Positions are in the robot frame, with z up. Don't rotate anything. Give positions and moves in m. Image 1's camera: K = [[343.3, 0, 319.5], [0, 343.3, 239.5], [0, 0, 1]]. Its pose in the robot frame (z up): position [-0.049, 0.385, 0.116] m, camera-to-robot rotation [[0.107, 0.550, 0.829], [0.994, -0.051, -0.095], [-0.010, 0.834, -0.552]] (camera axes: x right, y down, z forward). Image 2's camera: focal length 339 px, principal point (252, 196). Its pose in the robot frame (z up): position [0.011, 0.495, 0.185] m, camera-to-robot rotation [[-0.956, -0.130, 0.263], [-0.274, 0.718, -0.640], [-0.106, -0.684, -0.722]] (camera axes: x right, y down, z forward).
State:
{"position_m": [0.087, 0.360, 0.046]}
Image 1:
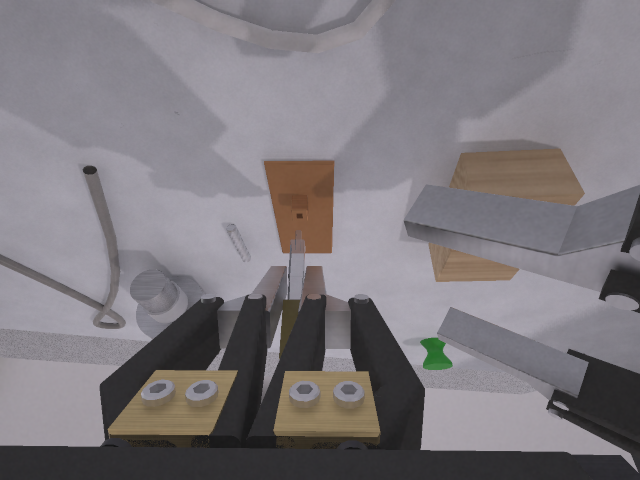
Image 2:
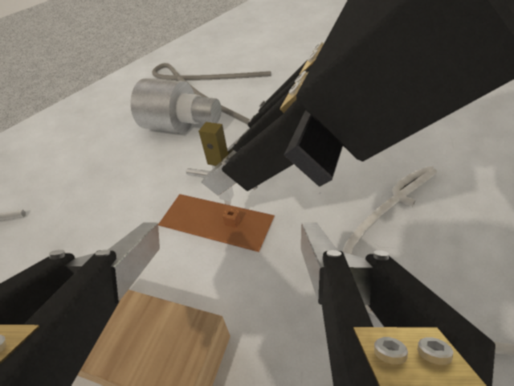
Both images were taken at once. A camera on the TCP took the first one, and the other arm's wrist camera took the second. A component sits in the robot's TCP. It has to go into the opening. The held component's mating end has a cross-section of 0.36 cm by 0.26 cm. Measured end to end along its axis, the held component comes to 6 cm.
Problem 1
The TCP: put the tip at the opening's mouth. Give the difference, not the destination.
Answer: [0.000, 0.000, -0.010]
